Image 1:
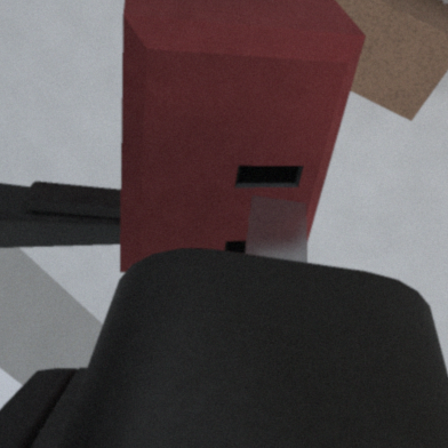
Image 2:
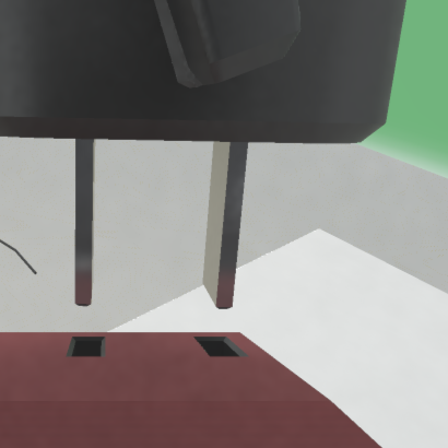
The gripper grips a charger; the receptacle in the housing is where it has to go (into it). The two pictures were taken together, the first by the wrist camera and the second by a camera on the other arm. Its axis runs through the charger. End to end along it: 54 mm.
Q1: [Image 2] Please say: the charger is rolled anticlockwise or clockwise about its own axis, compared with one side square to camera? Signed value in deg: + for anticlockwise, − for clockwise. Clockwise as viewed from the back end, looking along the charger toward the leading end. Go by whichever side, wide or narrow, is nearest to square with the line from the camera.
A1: 5.9
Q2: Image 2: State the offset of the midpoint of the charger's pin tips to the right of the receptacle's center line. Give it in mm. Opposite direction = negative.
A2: -0.2
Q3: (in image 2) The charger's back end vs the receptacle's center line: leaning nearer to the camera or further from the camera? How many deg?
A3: nearer, 13.4 degrees
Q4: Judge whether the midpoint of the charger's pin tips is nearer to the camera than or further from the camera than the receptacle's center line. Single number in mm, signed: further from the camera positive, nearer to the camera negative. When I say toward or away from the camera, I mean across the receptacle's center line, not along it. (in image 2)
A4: 0.1
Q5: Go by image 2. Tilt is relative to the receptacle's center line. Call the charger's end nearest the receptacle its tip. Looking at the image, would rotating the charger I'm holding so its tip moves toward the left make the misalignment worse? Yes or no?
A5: Yes
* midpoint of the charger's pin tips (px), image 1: (269, 240)
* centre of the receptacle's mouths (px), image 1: (261, 214)
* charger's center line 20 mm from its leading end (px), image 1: (259, 403)
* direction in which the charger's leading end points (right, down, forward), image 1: [0.02, -0.55, 0.84]
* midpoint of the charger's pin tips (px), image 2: (150, 296)
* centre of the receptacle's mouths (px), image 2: (152, 345)
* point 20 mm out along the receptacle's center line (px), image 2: (152, 137)
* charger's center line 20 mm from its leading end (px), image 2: (160, 77)
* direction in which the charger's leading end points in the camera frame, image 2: [-0.02, 0.96, 0.26]
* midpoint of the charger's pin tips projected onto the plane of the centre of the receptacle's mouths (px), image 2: (150, 345)
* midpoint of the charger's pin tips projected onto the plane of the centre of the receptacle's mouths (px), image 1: (262, 213)
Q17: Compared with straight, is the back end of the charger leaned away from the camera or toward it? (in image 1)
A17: Toward the camera
